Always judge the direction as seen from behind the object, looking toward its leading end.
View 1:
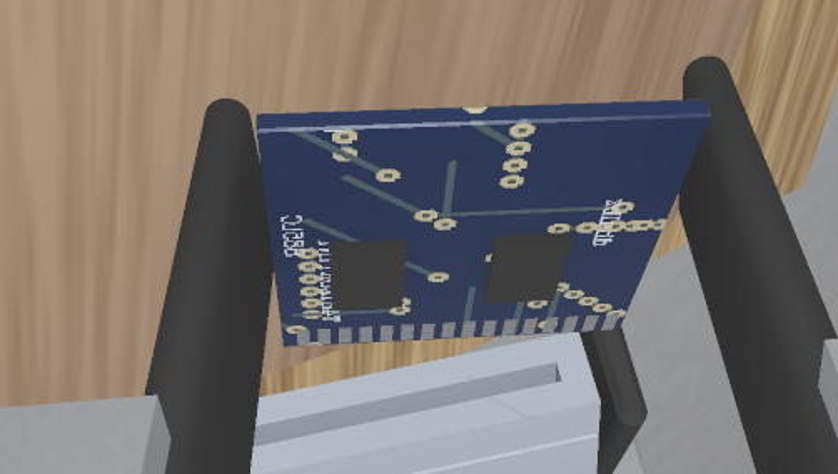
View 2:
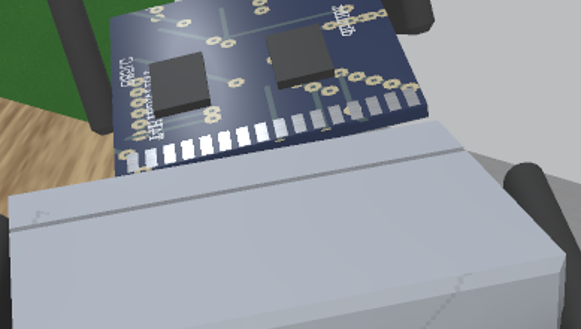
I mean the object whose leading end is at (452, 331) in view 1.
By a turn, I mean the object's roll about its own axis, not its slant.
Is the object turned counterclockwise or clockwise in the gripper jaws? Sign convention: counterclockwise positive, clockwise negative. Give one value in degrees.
+1

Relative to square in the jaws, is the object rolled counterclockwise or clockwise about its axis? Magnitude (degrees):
Counterclockwise, 1°

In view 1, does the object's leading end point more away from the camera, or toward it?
Away
